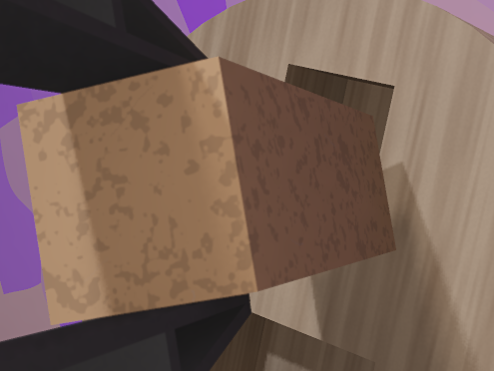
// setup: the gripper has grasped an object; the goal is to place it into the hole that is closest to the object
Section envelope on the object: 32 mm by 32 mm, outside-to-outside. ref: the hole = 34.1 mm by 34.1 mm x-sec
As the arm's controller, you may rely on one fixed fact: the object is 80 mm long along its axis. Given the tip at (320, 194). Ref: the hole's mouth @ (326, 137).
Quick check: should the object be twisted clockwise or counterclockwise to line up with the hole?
clockwise

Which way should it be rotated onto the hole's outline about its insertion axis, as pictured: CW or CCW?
CW

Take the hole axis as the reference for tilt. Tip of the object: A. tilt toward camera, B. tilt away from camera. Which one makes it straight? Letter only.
A

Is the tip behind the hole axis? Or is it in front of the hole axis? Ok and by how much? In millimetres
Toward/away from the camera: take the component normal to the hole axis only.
In front, 11.4 mm

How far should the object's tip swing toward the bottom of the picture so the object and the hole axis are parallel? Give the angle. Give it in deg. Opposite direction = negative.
-0.9

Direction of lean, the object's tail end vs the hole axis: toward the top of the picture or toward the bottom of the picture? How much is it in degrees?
Up, 0.9°
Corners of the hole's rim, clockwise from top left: (288, 63), (394, 85), (366, 215), (263, 184)
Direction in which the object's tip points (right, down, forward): [0.23, 0.00, 0.97]

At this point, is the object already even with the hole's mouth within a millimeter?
No
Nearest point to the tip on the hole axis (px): (286, 132)
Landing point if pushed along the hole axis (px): (359, 195)
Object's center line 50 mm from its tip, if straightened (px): (167, 193)
